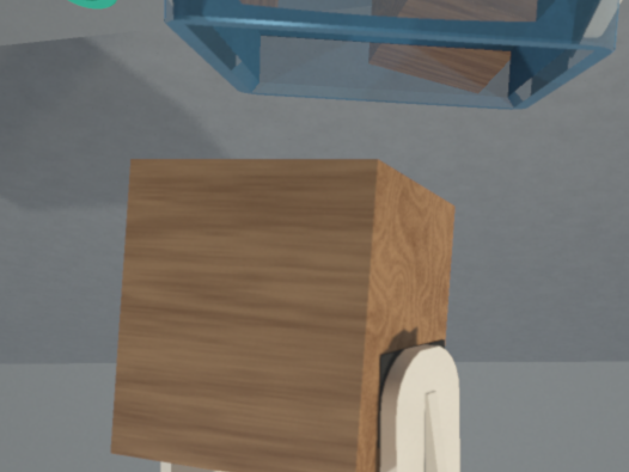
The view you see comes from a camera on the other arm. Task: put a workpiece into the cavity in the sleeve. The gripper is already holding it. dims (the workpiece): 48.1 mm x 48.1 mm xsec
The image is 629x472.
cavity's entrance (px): (387, 75)
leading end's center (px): (309, 184)
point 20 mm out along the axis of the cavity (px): (382, 183)
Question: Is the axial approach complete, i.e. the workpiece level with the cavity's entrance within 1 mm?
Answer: no
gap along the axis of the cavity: 21 mm
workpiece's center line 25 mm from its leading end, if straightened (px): (305, 307)
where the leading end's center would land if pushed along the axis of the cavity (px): (313, 79)
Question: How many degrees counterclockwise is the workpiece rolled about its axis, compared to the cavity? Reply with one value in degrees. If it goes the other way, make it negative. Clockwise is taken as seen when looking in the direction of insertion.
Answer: +22
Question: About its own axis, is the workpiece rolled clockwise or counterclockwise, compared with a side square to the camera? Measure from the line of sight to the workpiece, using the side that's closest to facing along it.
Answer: counterclockwise
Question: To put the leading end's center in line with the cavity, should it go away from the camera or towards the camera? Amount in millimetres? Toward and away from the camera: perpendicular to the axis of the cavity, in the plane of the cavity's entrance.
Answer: 9 mm towards
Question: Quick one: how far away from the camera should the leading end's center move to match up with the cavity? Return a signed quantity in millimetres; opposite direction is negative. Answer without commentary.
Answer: -9
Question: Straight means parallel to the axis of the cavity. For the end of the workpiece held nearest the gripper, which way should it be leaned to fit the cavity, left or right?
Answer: right
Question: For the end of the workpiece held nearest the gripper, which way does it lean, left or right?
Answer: left
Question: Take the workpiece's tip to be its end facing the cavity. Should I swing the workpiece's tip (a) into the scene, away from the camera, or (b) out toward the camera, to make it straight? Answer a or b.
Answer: b
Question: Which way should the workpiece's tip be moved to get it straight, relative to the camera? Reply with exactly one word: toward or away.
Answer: toward
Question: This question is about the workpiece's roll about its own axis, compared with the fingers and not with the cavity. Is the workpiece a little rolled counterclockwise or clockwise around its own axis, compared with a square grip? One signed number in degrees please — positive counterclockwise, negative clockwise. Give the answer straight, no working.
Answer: -15
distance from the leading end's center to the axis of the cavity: 17 mm
